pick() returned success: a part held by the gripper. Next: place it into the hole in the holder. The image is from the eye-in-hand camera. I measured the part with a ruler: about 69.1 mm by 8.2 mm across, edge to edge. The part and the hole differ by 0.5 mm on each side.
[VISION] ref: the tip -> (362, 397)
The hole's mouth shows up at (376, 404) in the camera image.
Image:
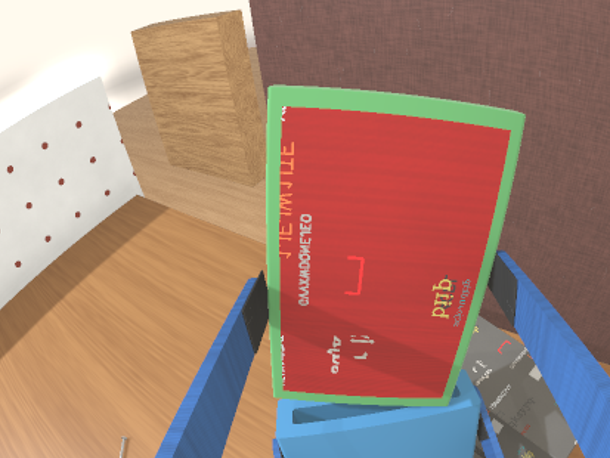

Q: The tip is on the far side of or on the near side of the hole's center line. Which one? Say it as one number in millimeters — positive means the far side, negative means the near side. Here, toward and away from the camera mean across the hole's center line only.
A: -2
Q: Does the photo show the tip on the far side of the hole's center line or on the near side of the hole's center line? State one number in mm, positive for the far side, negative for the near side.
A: -2
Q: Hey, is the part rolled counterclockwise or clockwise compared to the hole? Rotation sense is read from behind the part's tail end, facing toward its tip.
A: Clockwise
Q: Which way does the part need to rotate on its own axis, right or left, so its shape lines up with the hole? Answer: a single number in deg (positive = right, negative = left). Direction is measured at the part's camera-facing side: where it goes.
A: +6.0
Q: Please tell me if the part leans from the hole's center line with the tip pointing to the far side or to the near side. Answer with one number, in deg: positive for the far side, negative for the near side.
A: +3.4
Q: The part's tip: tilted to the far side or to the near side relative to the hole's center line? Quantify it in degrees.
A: 3.4° to the far side
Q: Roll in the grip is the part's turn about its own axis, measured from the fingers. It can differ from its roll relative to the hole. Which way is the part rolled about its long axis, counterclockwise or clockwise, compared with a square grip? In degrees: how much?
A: 0.3° clockwise
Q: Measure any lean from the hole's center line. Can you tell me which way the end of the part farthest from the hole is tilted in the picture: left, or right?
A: Right
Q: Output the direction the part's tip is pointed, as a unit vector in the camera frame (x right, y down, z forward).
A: [-0.08, 0.89, 0.45]
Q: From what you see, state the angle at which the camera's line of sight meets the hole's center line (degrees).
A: 43.0
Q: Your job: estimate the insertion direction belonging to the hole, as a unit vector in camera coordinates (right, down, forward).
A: [0.12, 0.91, 0.40]
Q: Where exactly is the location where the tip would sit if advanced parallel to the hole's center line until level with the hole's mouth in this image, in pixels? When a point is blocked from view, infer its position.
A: (364, 410)
